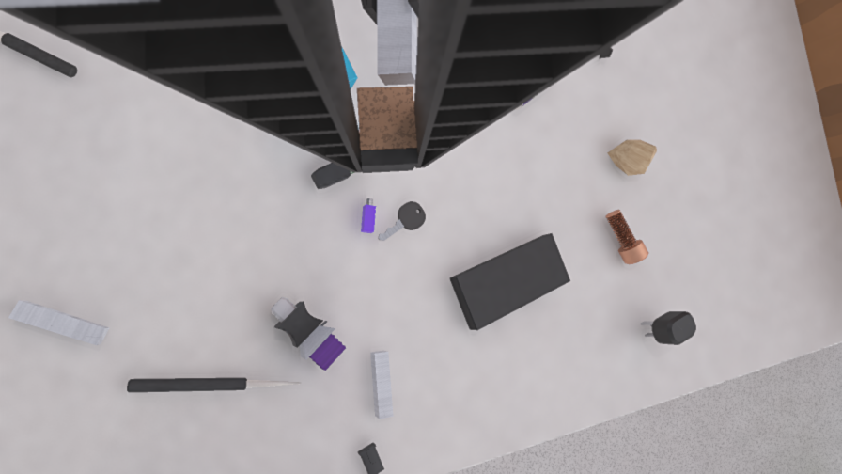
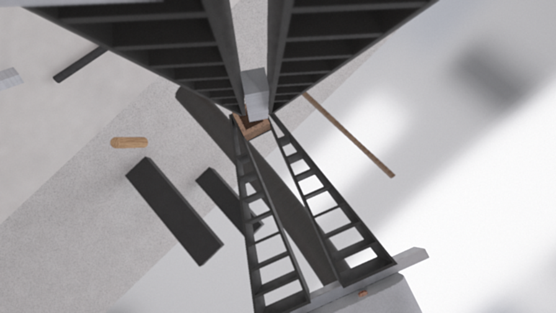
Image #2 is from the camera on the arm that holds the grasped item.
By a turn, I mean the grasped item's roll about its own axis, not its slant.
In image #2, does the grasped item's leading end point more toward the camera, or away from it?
away
